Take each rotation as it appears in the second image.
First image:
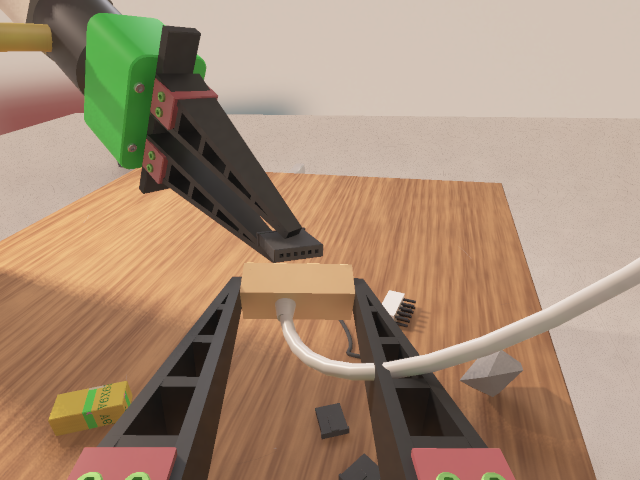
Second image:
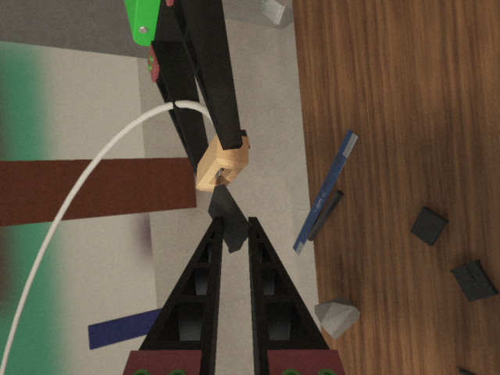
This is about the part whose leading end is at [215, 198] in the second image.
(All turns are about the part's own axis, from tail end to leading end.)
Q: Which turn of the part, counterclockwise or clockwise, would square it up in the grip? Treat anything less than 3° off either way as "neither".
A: counterclockwise

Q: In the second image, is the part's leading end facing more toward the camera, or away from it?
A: away
